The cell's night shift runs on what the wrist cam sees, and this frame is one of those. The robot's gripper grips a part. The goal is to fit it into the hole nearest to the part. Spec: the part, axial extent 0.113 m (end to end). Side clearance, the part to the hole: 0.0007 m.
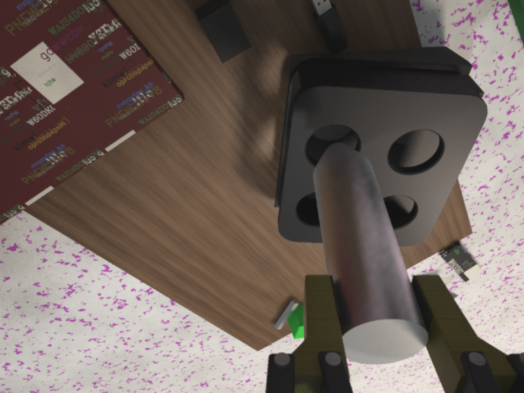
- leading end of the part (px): [337, 153]
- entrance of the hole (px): [332, 148]
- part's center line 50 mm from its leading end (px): [352, 216]
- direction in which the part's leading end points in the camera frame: [0.00, -0.66, 0.75]
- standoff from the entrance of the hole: 18 mm
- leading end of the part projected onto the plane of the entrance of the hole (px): [333, 135]
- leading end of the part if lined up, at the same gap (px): [336, 167]
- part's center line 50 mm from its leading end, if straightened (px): [352, 216]
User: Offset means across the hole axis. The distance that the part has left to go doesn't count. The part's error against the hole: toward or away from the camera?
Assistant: Toward
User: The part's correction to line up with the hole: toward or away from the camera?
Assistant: Away
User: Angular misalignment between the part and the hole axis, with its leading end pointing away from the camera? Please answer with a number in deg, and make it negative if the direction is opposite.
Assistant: 0
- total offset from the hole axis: 9 mm
